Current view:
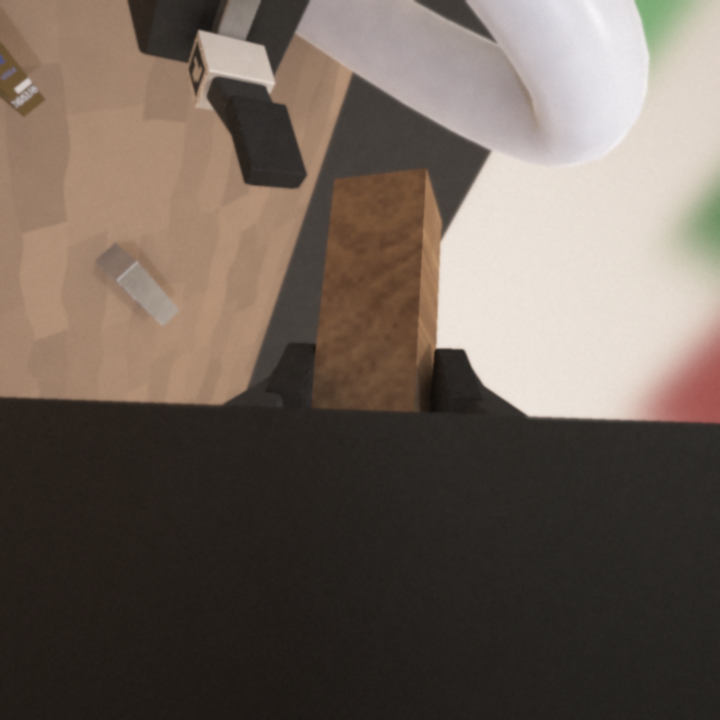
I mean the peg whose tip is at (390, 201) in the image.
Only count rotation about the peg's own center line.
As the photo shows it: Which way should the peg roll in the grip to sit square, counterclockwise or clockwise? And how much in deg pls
Clockwise, 16°
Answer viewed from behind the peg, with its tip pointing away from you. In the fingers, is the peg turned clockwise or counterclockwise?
Counterclockwise
